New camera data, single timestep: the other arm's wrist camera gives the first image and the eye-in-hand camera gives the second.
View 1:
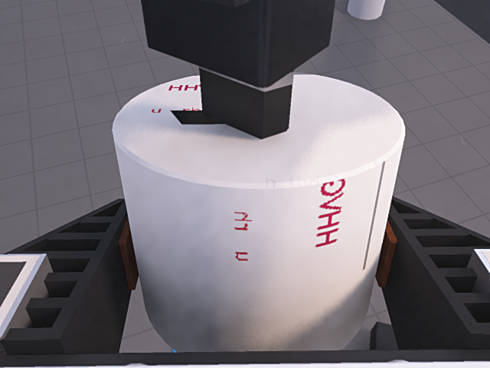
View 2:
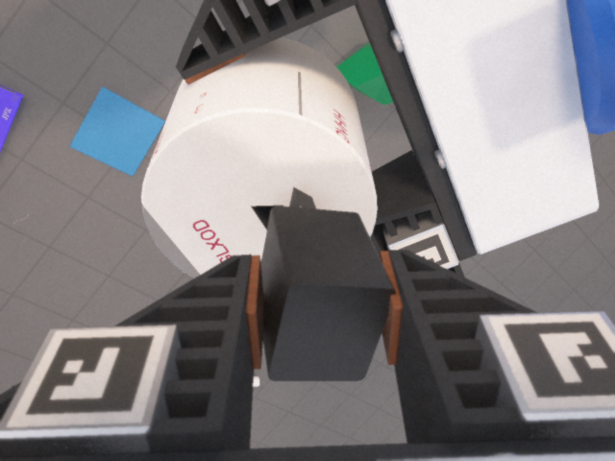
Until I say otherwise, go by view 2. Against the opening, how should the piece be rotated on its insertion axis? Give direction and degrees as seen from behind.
Anticlockwise 37.3°

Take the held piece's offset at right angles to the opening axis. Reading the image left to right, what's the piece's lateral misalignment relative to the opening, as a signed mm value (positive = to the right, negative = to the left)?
+2.8 mm

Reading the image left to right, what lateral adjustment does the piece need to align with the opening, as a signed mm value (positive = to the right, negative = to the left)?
-2.8 mm

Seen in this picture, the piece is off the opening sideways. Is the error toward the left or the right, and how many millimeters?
Toward the right, 2.8 mm

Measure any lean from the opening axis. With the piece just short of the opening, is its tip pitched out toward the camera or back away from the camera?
Back away from the camera

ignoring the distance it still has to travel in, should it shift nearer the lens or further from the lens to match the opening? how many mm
further from the lens, 4.9 mm

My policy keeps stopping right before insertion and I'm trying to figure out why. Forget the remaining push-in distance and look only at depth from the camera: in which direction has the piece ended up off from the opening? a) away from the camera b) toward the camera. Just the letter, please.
b

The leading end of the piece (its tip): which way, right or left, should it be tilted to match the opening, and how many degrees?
Right, 8.4°

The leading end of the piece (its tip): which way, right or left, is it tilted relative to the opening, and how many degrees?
Left, 8.4°

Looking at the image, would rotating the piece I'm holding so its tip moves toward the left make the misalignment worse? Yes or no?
Yes
